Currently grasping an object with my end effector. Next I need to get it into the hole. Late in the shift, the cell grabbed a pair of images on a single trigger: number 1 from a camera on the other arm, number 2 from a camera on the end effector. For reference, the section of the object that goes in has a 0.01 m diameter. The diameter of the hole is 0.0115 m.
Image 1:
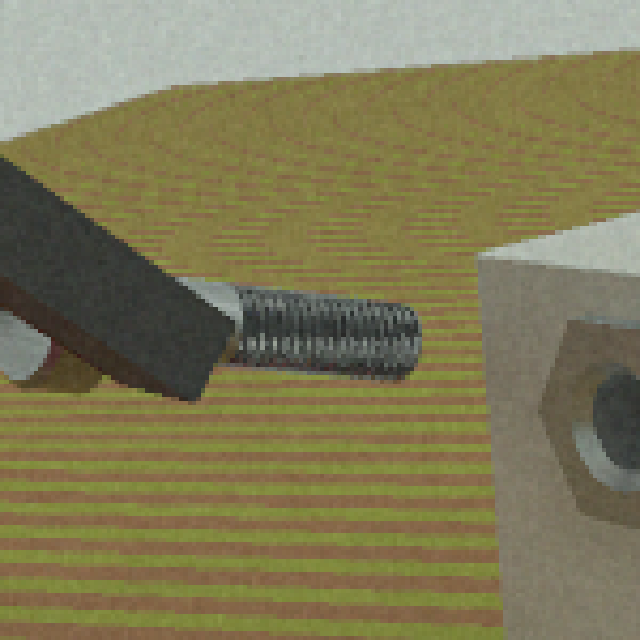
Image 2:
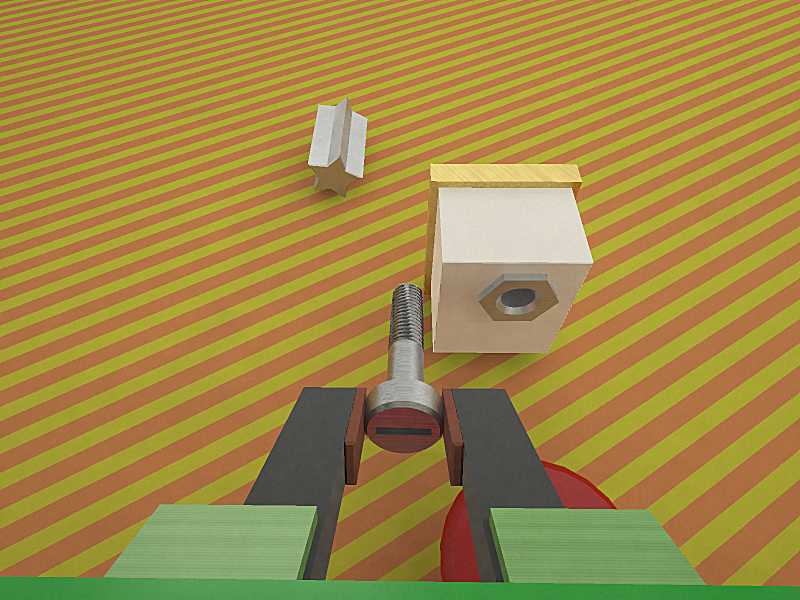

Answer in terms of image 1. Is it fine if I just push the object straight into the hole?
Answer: No. Swing the object's tail end 17 degrees toward the bottom of the picture and 4 degrees away from the viewer, pivoting on its tip. Move the object 16 mm toward the bottom of the picture and 33 mm toward the viewer. Then push it straight in.
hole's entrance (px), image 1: (615, 426)
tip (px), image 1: (400, 343)
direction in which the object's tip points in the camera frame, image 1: [0.84, -0.02, 0.54]
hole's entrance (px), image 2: (518, 302)
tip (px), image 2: (407, 294)
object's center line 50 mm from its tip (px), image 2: (403, 420)
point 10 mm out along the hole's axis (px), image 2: (523, 327)
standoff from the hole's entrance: 1 mm
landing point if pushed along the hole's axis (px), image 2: (407, 290)
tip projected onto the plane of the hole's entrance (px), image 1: (410, 340)
